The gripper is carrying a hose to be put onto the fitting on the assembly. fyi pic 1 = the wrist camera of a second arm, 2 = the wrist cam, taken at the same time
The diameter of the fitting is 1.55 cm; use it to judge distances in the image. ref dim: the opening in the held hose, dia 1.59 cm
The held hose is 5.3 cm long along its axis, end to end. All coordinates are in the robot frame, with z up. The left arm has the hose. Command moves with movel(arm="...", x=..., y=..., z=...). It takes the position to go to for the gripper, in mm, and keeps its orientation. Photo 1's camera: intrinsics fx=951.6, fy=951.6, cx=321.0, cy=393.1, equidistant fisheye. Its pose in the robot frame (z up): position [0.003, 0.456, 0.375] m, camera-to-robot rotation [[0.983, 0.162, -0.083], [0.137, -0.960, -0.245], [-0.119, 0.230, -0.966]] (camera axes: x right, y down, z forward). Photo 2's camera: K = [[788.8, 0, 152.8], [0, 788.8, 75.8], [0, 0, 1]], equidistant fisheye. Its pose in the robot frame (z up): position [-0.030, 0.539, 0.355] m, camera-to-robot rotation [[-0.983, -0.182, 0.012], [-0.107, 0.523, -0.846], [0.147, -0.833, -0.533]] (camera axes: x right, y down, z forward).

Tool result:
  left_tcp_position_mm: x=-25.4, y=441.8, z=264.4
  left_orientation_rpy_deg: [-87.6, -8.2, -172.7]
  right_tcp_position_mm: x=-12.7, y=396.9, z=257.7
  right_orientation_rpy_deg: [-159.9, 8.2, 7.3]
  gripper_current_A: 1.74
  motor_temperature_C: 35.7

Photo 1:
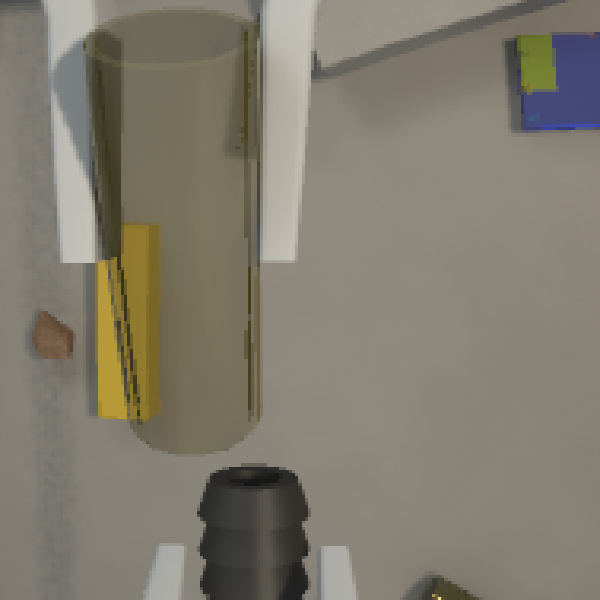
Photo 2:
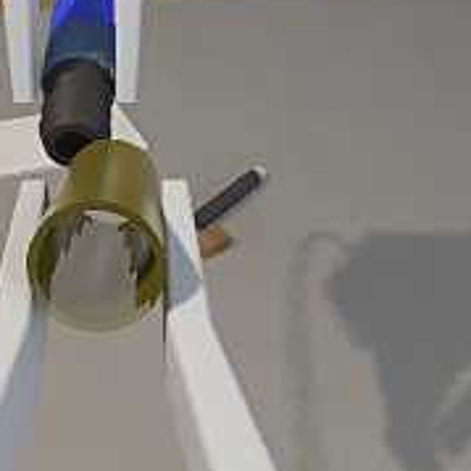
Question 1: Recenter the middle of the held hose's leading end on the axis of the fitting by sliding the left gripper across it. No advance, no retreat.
movel(arm="left", x=-17.2, y=443.0, z=265.7)
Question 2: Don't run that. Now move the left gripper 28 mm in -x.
movel(arm="left", x=-53.4, y=441.8, z=264.4)
